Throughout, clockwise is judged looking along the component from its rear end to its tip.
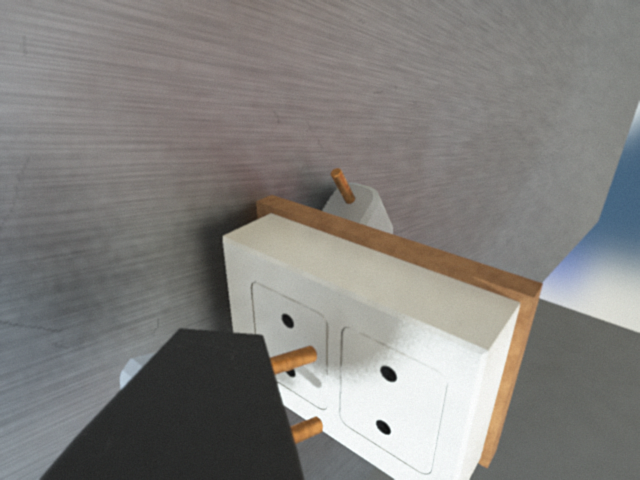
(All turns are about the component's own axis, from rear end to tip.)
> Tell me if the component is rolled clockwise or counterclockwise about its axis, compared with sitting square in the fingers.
Counterclockwise
